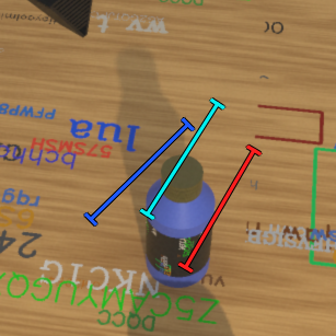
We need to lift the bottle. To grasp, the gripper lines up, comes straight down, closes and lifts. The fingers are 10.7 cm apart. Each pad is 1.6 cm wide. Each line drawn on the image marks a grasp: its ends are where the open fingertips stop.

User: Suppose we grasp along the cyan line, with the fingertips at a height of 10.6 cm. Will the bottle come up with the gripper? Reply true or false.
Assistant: true
